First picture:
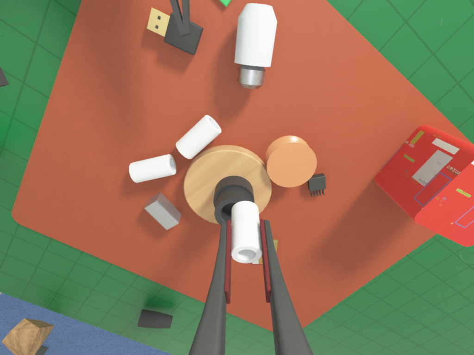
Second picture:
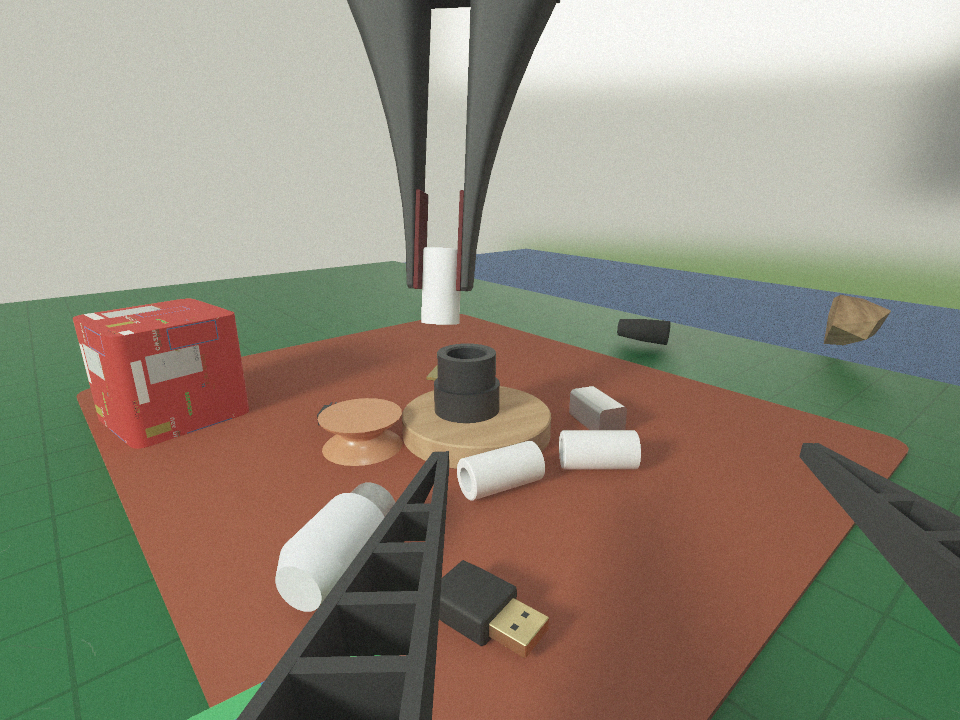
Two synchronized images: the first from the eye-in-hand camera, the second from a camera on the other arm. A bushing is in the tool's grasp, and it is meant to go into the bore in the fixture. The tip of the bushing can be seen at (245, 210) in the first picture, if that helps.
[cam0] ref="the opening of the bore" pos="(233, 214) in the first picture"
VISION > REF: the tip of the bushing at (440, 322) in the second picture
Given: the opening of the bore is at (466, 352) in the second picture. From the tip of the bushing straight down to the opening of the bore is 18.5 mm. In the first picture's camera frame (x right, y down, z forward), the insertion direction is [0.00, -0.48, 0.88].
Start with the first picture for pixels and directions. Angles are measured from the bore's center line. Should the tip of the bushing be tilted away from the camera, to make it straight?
Yes
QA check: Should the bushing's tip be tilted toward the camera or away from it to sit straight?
The tip should be tilted 11° away from the camera.
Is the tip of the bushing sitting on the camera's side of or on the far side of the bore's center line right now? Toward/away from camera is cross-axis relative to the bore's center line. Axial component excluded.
camera's side
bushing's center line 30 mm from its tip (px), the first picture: (246, 251)
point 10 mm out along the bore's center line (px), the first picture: (233, 223)
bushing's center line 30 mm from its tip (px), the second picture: (442, 253)
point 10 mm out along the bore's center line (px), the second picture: (466, 332)
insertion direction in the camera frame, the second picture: [0.00, 0.95, 0.33]
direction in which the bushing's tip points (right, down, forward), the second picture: [-0.05, 0.99, 0.15]
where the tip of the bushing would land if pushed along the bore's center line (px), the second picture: (441, 362)
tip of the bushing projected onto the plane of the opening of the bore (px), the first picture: (244, 194)
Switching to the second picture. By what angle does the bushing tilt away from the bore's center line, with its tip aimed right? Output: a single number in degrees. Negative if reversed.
-3
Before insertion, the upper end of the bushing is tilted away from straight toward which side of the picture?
Right
